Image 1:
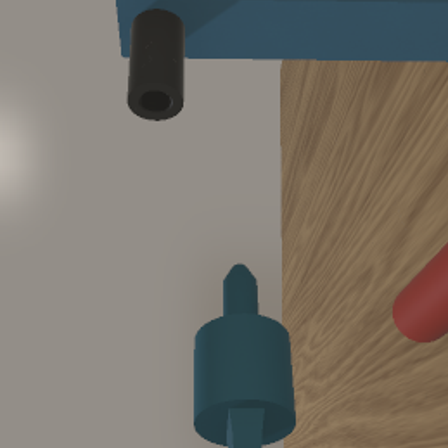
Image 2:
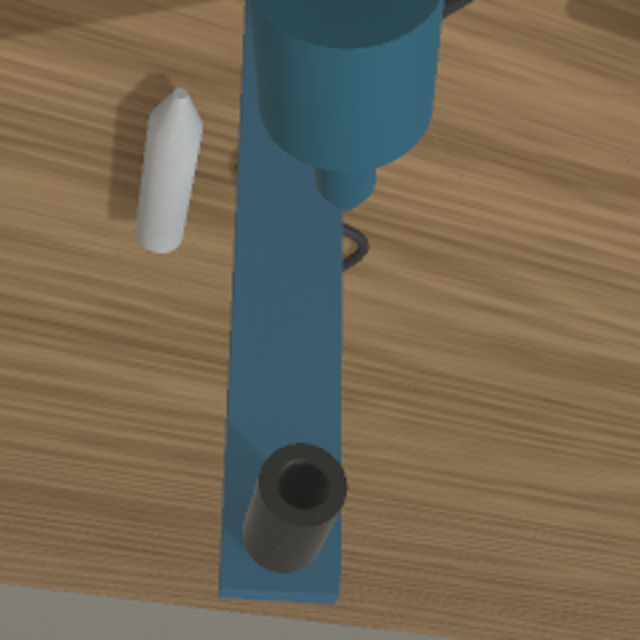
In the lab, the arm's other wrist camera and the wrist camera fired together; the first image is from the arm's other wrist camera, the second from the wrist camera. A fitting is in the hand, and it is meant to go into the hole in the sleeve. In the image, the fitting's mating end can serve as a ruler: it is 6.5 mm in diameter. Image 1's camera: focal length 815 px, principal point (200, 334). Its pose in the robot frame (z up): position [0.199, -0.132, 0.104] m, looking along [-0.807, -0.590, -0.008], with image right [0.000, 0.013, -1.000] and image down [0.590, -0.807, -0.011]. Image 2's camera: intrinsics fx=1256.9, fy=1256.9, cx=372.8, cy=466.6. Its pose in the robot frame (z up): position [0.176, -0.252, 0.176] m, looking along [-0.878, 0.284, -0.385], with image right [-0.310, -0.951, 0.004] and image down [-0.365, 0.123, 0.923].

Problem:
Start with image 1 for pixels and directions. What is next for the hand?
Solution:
Tilt the fitting's back end 10° away from the viewer, pivoting on its tip. Shift the fitting 17.3 mm to the left and 1.9 mm away from the viewer. Then guide it straight in.
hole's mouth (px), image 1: (155, 102)
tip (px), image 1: (239, 268)
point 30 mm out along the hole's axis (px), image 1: (150, 223)
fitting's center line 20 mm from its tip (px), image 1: (242, 357)
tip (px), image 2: (345, 199)
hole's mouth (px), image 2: (303, 484)
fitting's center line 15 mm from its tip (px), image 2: (346, 110)
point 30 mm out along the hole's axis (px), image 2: (343, 386)
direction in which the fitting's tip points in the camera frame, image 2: [-0.02, 0.39, 0.92]
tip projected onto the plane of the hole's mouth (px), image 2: (292, 368)
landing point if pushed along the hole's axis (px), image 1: (236, 97)
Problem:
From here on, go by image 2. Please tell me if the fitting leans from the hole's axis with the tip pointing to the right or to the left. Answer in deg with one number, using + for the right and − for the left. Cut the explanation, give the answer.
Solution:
10
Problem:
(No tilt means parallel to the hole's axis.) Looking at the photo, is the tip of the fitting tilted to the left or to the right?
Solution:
To the right.
